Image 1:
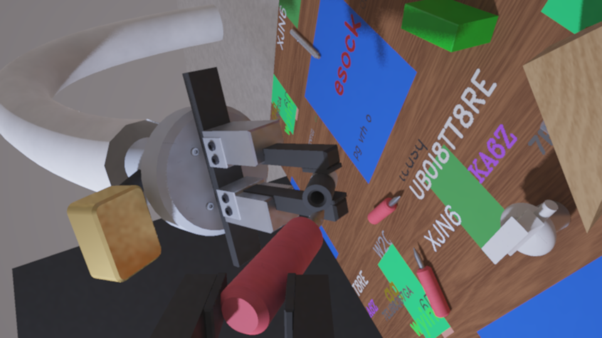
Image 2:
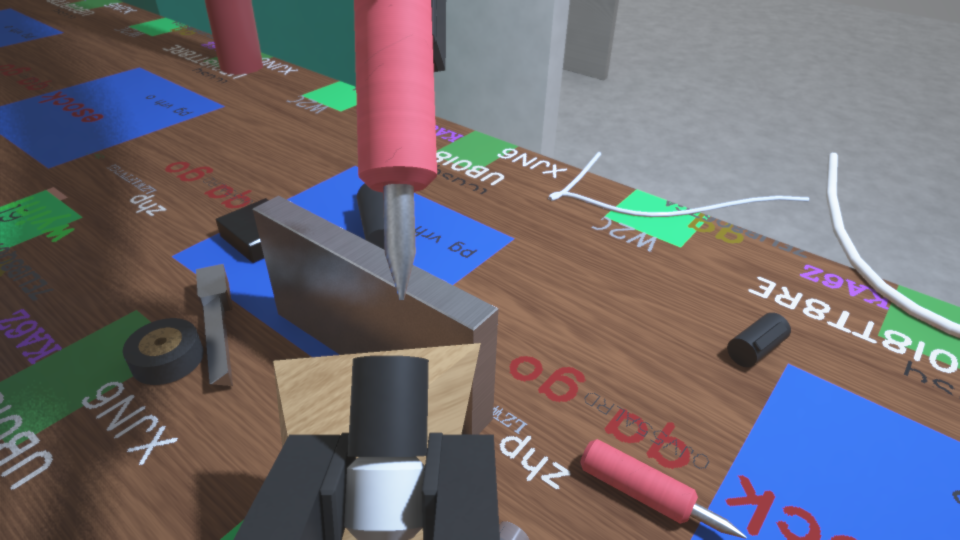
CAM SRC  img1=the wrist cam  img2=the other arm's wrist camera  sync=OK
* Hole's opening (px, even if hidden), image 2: [391, 360]
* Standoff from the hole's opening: 11.0 mm
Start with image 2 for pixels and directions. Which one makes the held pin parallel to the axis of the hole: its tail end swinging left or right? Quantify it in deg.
3.5° right
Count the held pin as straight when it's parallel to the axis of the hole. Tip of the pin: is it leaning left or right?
Right.
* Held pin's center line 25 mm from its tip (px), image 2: [397, 159]
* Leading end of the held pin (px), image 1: [323, 210]
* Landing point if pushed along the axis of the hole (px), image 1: [327, 199]
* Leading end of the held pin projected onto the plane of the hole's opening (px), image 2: [399, 363]
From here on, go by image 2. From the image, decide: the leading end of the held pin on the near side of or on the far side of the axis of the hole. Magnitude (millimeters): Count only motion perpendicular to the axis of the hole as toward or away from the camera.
4.0 mm to the far side
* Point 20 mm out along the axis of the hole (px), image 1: [308, 219]
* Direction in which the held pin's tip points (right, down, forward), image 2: [0.04, 1.00, -0.09]
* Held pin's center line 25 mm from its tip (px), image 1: [300, 239]
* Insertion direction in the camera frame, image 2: [0.00, 0.97, -0.26]
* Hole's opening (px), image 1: [316, 198]
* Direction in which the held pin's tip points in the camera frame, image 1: [0.37, -0.29, 0.88]
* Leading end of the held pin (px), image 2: [401, 299]
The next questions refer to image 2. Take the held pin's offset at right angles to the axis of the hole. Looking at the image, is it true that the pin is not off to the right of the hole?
No
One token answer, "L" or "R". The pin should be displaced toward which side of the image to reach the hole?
L
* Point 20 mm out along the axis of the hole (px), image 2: [395, 243]
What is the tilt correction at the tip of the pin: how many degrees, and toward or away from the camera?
9.8° toward the camera
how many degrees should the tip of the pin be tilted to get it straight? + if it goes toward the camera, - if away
+9.8°
